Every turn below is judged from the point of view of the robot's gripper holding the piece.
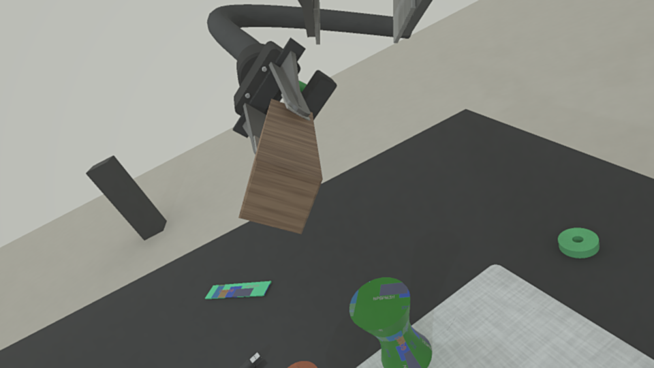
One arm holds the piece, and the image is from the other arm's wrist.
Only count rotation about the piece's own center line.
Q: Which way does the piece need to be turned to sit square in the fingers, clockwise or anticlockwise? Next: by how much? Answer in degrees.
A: anticlockwise, 16°
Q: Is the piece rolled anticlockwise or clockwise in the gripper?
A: clockwise
